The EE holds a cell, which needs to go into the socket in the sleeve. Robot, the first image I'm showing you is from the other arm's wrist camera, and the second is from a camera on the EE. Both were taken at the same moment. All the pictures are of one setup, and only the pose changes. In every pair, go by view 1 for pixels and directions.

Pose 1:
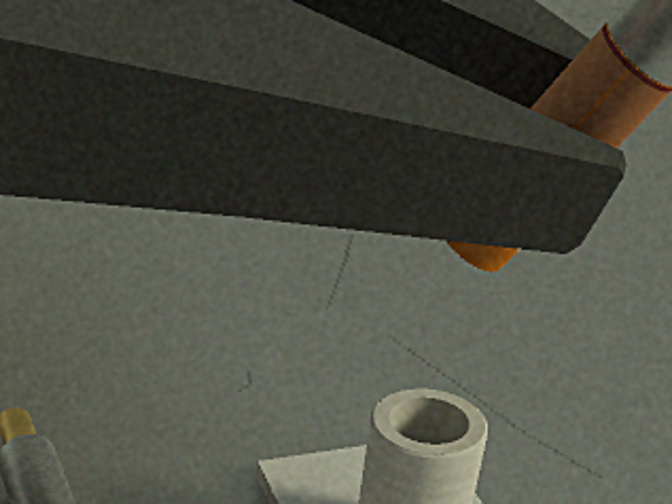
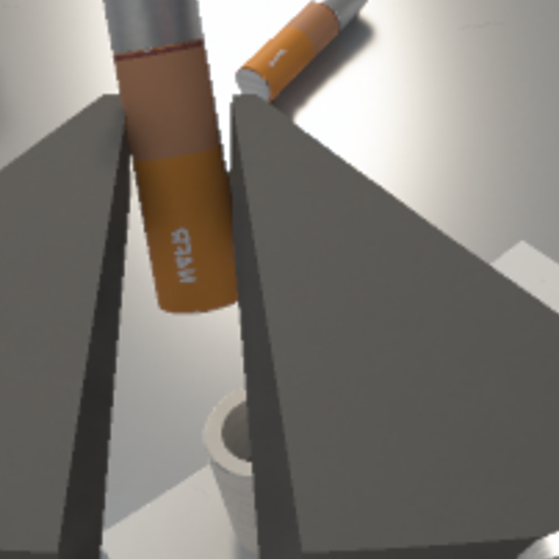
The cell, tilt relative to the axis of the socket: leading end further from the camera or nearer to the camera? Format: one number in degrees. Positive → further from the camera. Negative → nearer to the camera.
+3
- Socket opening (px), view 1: (429, 420)

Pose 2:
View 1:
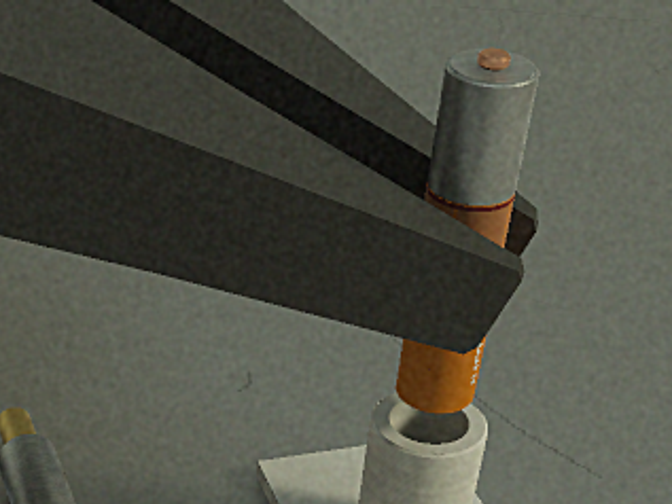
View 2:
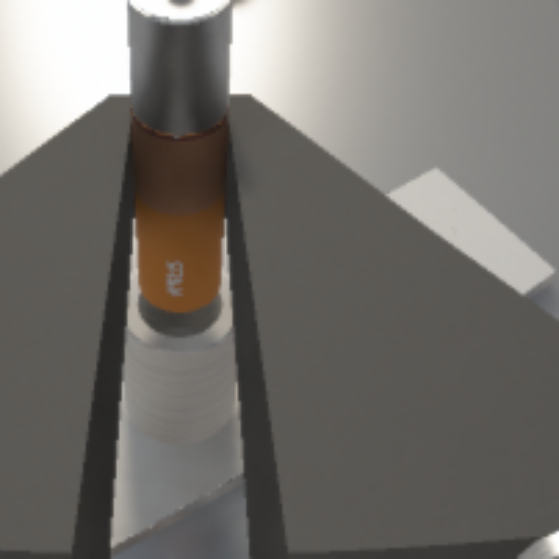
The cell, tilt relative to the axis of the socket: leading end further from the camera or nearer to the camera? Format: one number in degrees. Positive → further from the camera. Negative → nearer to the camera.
0
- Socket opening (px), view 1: (429, 420)

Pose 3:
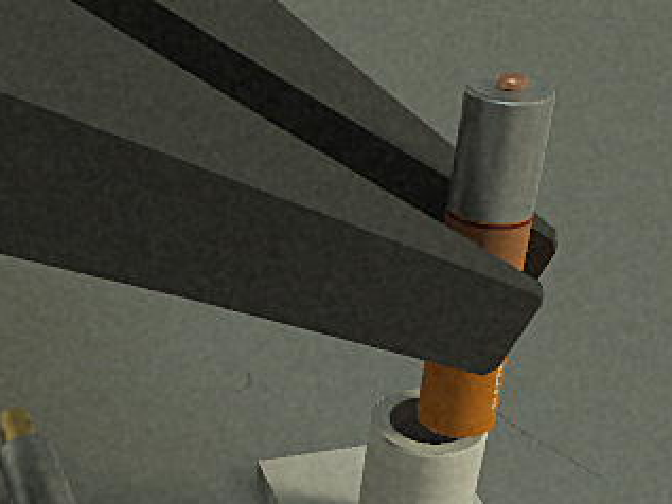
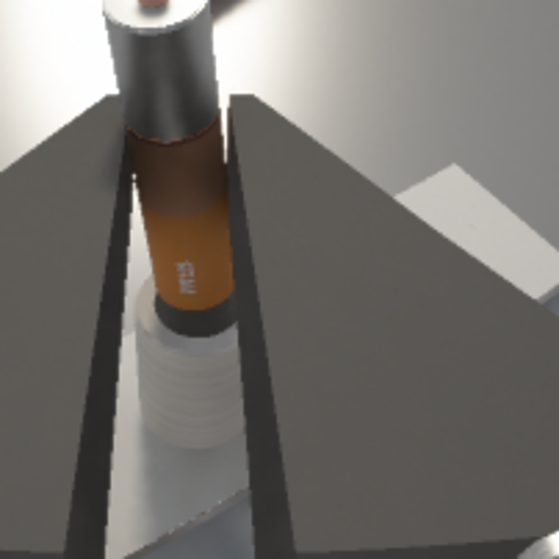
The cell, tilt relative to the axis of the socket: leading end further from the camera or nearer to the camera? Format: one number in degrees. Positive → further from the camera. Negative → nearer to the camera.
-6
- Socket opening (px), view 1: (429, 420)

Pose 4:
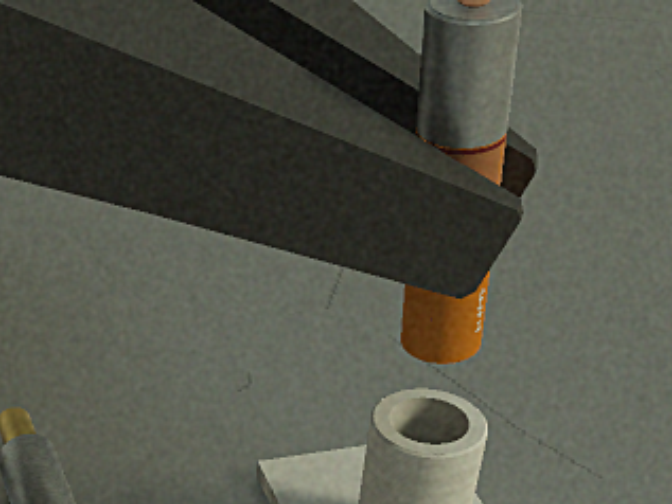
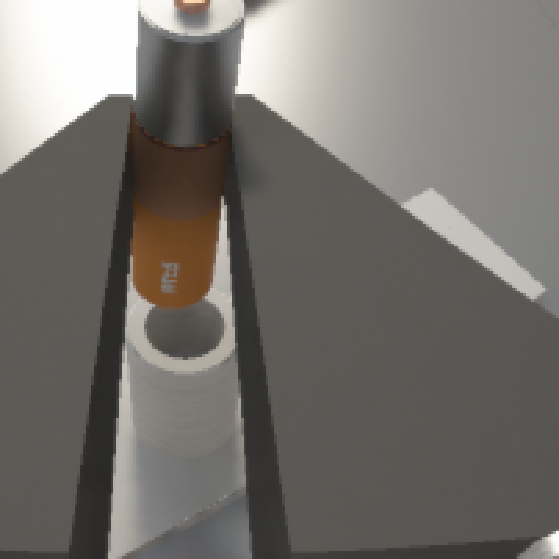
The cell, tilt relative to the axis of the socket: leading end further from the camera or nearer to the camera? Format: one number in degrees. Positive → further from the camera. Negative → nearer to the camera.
+3
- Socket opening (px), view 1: (429, 420)

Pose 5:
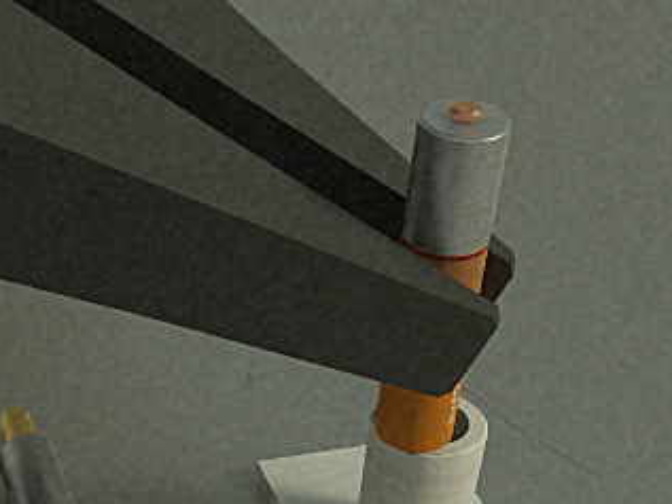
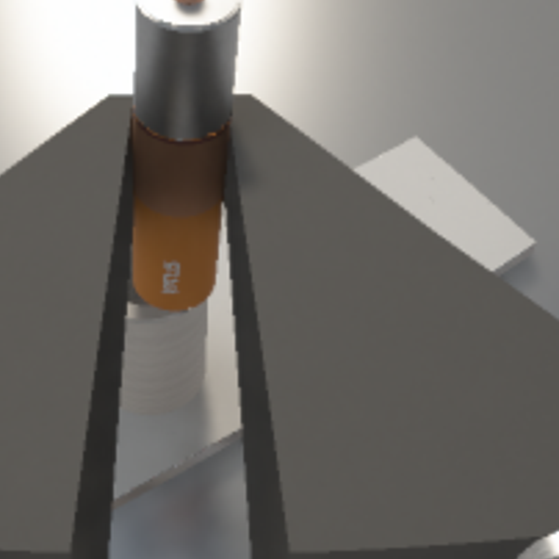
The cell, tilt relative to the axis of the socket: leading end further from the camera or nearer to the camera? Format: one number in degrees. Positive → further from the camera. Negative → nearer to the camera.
+2
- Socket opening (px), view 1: (429, 420)

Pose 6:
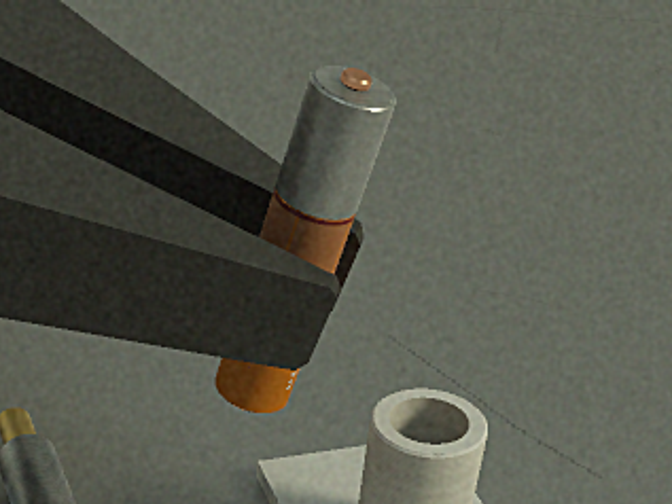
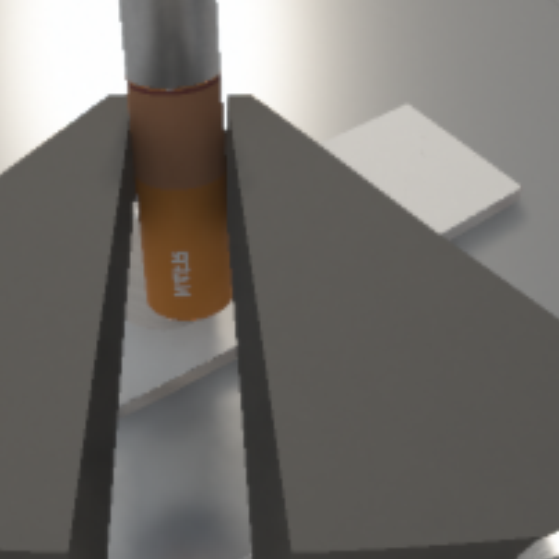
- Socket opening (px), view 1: (429, 420)
